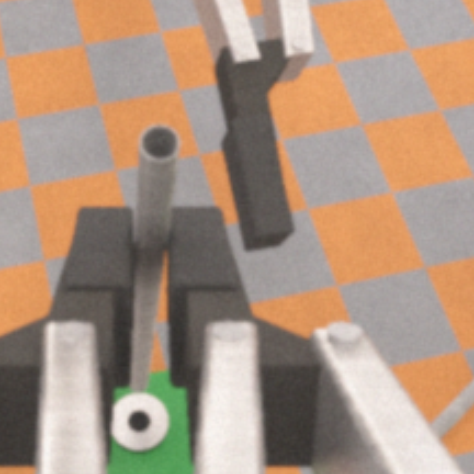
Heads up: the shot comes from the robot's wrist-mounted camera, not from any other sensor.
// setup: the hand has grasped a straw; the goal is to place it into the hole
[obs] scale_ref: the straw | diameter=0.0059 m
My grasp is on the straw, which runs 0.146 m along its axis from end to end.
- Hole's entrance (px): [139, 421]
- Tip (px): [138, 382]
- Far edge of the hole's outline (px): [138, 409]
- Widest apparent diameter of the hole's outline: 24 px
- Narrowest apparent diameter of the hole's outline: 23 px
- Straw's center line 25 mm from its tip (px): [140, 360]
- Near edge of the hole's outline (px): [139, 432]
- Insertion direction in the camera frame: [0.00, 0.53, 0.85]
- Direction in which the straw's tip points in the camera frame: [-0.03, 0.39, 0.92]
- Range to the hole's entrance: 27.9 cm
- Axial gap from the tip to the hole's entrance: 17 mm
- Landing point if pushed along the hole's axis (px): [138, 403]
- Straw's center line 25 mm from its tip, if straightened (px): [137, 347]

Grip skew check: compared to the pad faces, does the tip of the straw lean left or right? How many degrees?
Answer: 2 deg left

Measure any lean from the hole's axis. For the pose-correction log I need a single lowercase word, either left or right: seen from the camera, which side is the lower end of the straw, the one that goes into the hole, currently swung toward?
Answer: left

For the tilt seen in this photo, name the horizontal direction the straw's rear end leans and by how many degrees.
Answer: Right, 2°

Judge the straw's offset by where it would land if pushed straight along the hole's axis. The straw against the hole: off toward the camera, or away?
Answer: away

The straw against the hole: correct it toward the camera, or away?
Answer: toward the camera

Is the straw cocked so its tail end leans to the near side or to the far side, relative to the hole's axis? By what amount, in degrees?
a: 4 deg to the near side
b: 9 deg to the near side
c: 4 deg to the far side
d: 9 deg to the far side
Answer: b

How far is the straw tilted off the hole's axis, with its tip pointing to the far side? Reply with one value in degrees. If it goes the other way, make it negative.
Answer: 9
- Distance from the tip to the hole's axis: 6 mm
